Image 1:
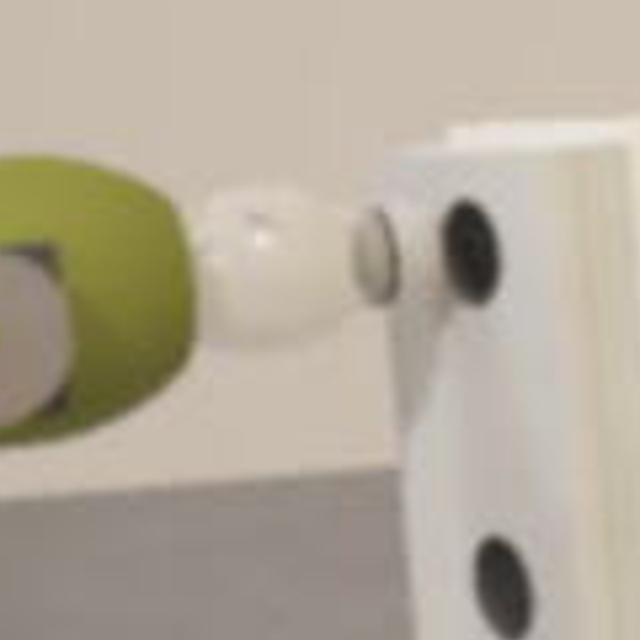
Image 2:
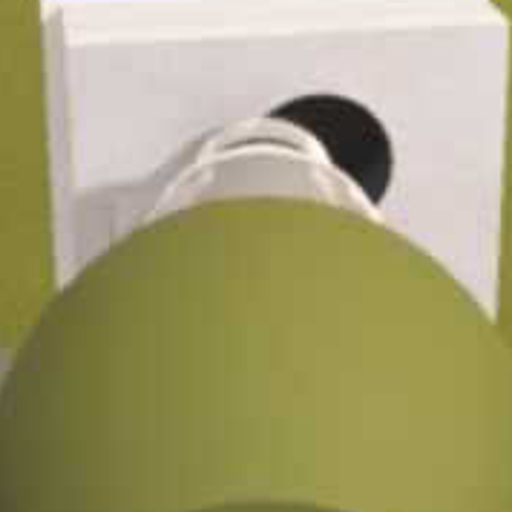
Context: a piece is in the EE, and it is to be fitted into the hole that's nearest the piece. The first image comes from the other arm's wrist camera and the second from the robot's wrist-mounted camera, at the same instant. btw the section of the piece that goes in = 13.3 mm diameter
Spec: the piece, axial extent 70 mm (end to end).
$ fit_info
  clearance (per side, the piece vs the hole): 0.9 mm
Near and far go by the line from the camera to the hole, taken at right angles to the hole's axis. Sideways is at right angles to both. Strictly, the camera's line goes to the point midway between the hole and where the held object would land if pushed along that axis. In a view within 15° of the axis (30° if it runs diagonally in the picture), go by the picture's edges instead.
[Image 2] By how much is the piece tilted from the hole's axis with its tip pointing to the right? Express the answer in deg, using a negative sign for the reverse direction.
7
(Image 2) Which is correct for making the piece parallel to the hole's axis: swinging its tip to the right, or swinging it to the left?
left
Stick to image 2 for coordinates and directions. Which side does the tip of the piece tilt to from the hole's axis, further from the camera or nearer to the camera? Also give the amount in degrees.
further, 4°
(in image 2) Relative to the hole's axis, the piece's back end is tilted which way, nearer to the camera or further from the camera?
nearer
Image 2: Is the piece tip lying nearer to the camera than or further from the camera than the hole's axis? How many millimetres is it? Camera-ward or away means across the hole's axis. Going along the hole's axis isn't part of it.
nearer, 2.6 mm
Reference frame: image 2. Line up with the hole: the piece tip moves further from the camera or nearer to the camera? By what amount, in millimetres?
further, 2.6 mm
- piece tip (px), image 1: (422, 252)
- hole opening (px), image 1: (471, 252)
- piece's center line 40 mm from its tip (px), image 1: (121, 288)
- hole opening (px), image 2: (317, 167)
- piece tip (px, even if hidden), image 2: (262, 182)
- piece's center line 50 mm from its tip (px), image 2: (264, 476)
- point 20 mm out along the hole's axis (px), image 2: (360, 255)
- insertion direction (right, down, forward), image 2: [-0.15, -0.33, 0.93]
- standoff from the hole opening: 3.8 mm
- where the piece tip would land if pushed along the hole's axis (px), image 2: (256, 167)
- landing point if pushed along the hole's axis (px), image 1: (446, 249)
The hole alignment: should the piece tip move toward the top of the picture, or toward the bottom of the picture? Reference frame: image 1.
down
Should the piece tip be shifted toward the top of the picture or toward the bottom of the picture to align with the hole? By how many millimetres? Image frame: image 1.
down, 1.0 mm
